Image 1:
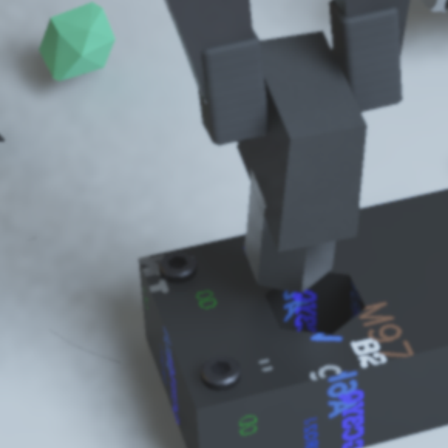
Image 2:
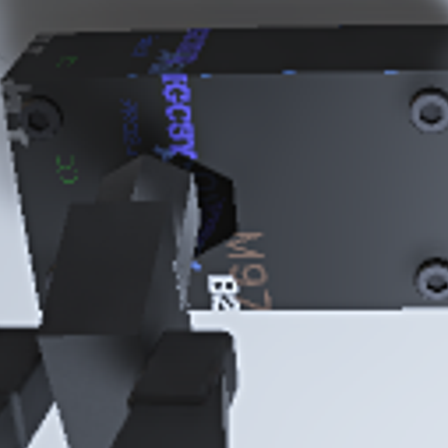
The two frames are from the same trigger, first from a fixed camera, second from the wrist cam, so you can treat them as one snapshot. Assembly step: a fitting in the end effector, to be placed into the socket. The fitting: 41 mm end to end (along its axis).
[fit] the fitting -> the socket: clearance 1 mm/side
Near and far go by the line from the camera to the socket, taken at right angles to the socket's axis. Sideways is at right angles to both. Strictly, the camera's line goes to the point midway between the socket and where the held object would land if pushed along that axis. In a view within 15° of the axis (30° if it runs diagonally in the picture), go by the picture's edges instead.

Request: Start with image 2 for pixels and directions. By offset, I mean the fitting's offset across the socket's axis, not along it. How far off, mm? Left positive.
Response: 4.9 mm

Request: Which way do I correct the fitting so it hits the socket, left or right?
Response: right

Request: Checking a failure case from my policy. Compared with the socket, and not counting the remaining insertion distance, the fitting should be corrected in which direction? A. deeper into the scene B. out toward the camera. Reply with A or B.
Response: A

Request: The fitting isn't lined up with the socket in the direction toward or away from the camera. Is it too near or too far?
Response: Too near

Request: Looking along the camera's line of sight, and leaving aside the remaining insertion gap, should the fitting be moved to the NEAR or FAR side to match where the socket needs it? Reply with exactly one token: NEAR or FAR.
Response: FAR

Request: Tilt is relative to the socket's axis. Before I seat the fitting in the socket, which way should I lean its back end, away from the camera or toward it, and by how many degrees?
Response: Toward the camera, by 7 degrees.

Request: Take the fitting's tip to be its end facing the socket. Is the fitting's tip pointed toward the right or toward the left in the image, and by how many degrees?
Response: Toward the left, 6°
